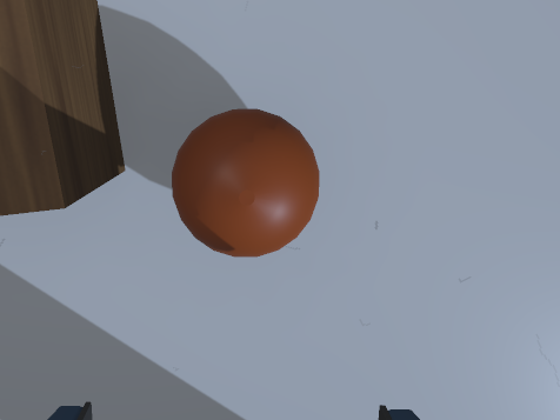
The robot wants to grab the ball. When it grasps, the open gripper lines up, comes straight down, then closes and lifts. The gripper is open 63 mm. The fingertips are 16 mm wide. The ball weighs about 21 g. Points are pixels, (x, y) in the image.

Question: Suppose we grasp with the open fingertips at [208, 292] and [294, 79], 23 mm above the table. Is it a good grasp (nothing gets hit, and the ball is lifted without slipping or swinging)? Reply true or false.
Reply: true
